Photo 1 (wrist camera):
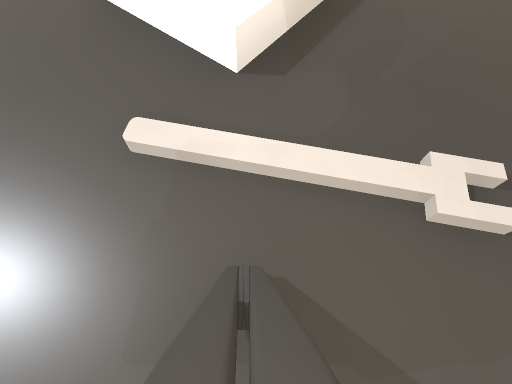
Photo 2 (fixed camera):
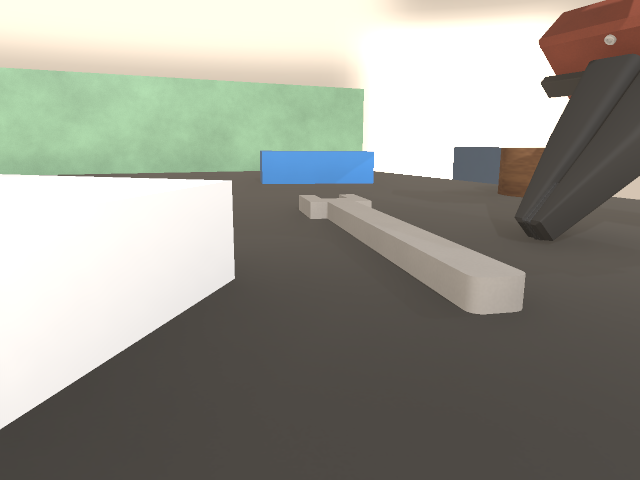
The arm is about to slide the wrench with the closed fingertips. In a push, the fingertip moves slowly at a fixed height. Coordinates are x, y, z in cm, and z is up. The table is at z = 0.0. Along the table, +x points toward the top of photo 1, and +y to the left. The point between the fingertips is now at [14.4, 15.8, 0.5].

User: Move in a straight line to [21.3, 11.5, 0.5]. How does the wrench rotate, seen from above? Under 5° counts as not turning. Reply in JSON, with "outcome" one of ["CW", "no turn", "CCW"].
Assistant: {"outcome": "CW"}
